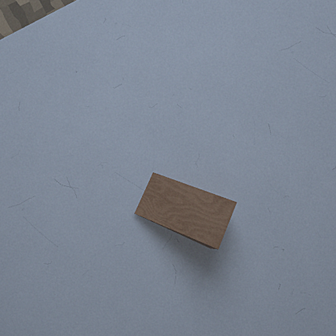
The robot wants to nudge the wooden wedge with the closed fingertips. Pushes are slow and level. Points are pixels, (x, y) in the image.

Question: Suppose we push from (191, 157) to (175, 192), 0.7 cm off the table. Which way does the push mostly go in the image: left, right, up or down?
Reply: down

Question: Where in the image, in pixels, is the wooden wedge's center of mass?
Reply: (193, 213)

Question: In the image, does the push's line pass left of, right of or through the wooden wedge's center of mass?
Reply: Left of it

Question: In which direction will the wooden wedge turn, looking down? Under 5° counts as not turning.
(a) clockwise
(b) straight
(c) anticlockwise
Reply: c
